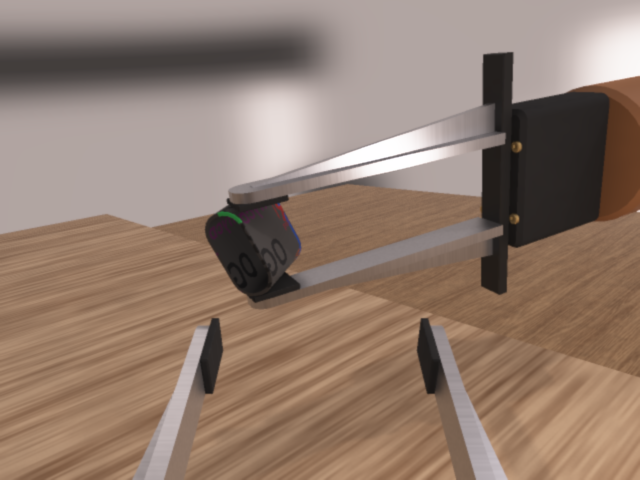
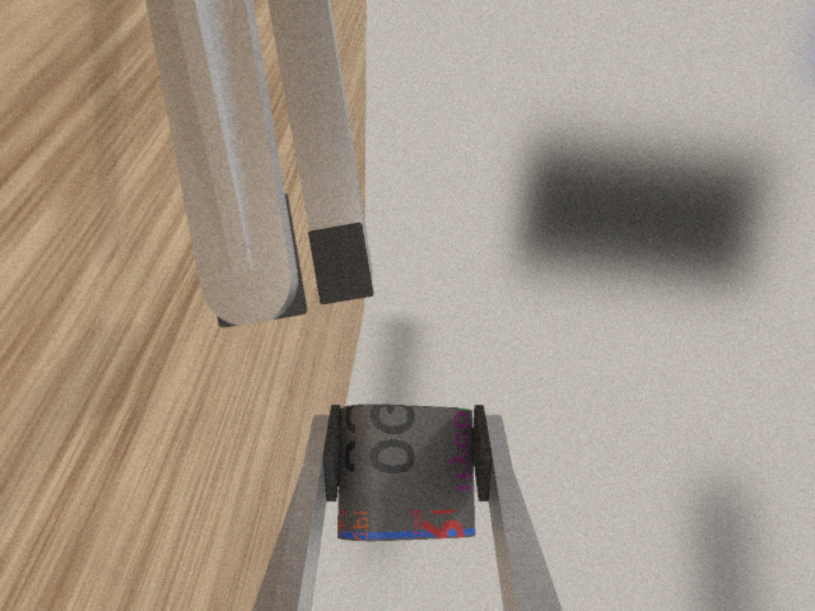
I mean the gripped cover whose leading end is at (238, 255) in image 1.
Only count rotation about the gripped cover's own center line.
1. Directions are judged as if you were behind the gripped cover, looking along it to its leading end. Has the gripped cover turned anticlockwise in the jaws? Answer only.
no
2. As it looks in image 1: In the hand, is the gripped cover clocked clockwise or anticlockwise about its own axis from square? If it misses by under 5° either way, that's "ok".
anticlockwise
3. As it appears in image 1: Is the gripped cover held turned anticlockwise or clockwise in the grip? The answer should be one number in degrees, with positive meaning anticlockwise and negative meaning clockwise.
23.0
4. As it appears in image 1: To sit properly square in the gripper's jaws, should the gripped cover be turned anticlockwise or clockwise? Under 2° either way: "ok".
clockwise
